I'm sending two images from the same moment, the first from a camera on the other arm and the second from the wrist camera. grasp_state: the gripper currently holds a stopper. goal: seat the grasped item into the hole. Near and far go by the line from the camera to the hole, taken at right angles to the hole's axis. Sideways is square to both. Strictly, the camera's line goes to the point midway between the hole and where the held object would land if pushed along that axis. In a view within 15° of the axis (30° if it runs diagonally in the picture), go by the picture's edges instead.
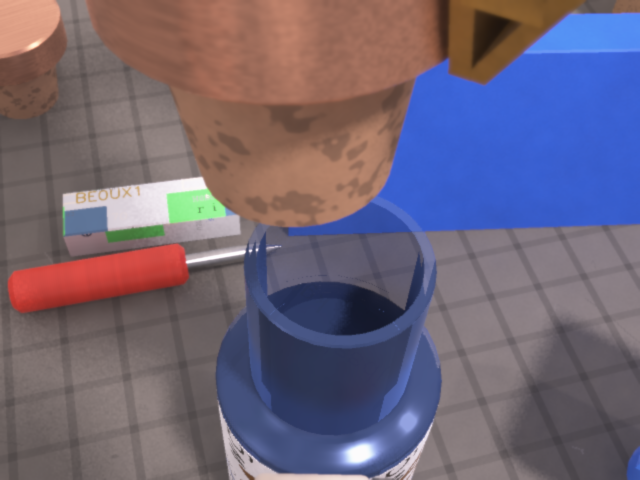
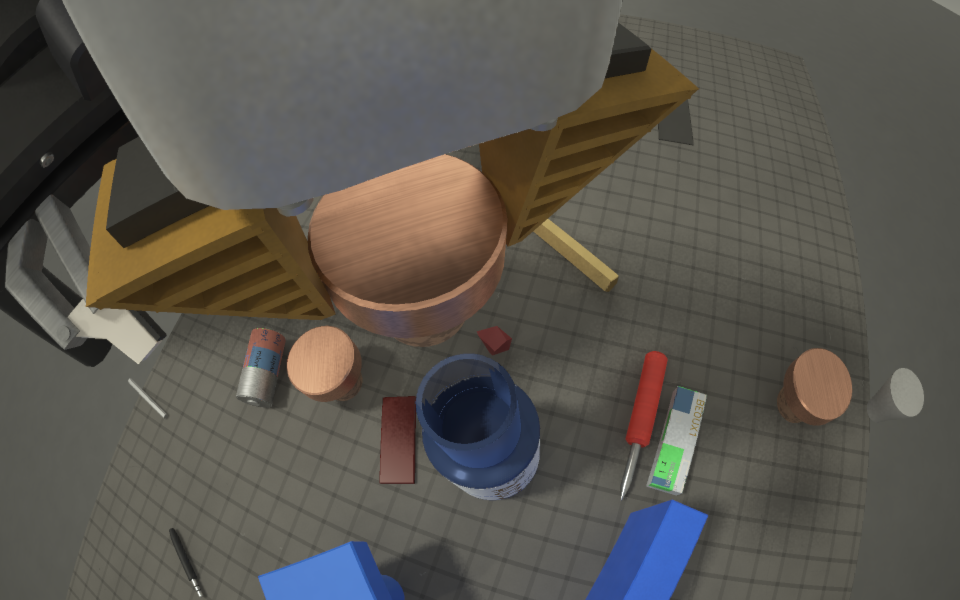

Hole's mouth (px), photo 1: (340, 261)
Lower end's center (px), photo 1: (295, 157)
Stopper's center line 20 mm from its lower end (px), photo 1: (290, 32)
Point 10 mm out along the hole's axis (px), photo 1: (343, 230)
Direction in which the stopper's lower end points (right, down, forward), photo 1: [0.01, 0.67, 0.74]
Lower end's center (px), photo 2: (423, 305)
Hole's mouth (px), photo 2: (465, 400)
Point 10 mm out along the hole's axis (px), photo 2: (461, 391)
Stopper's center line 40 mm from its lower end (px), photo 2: (405, 220)
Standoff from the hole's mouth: 45 mm
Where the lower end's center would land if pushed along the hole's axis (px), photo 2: (450, 362)
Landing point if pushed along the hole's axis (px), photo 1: (292, 320)
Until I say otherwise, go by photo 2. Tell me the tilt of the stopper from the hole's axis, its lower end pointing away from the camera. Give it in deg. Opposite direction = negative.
4.0
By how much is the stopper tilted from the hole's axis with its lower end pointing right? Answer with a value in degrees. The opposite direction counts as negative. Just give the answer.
-5.5
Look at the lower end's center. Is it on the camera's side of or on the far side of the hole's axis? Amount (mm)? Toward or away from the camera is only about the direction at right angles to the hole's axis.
Far side, 16 mm
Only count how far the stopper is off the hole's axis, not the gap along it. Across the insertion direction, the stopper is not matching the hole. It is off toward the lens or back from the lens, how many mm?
Back from the lens, 16 mm.
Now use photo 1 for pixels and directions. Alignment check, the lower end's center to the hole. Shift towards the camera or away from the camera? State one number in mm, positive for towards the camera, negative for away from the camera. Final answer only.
-14
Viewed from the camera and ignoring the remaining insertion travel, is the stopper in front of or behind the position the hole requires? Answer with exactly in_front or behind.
in_front
